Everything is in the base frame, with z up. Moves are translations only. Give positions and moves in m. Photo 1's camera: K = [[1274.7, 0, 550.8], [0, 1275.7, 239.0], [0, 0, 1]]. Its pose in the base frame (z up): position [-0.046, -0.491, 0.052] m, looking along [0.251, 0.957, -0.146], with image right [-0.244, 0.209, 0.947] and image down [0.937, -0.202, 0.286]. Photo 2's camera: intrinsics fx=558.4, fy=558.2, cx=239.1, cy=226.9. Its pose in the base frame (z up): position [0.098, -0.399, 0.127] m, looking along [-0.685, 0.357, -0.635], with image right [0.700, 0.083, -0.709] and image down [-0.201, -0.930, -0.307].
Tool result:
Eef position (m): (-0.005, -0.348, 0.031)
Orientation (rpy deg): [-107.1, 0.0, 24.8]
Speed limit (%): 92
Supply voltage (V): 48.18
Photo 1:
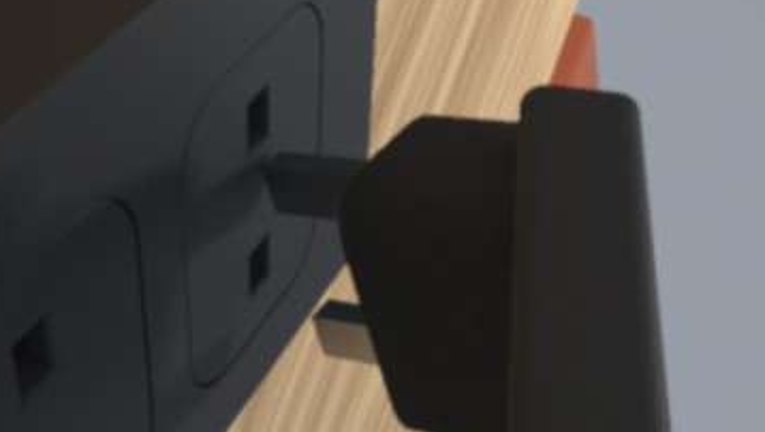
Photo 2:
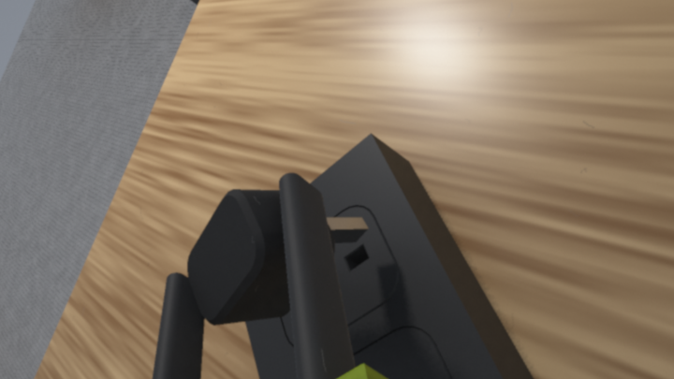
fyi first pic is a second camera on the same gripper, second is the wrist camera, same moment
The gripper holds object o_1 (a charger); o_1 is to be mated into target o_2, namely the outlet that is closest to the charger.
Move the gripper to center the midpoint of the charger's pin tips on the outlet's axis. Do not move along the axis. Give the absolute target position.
(-0.012, -0.353, 0.031)
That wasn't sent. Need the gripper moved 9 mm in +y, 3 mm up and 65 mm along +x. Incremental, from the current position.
(0.065, 0.009, 0.003)
